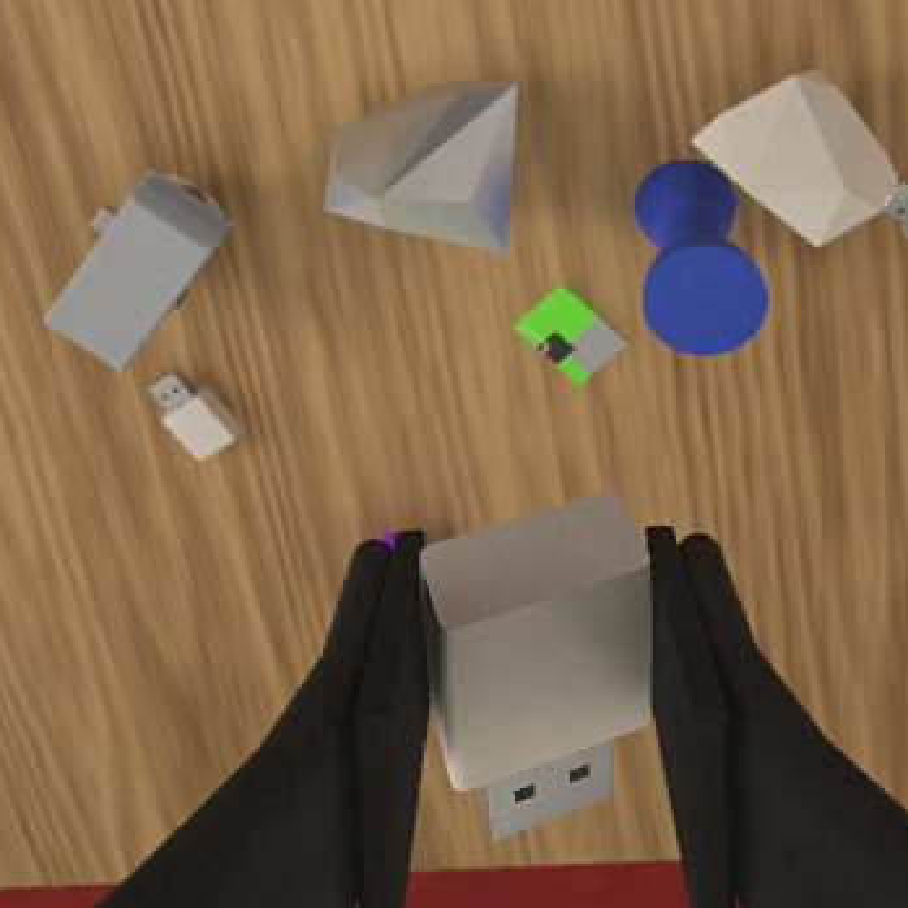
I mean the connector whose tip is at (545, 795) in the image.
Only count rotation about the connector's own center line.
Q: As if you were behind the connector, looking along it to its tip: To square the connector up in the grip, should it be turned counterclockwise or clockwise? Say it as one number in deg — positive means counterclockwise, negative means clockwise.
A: -18.1

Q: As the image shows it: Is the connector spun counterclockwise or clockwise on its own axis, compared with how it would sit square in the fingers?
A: Counterclockwise
